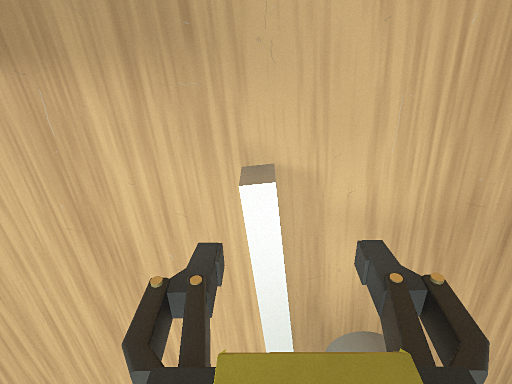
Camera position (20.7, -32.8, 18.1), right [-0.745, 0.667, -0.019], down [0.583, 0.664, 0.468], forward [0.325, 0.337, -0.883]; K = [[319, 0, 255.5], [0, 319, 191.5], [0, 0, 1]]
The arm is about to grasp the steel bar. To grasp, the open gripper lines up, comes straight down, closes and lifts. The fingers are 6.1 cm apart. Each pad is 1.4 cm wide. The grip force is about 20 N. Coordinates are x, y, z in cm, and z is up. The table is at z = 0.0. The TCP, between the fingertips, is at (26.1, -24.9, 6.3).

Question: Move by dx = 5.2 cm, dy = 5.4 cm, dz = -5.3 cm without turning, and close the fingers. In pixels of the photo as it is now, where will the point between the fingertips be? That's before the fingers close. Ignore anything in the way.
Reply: (274, 288)

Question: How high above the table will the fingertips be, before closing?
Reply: 1.0 cm

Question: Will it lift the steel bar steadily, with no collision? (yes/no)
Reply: yes
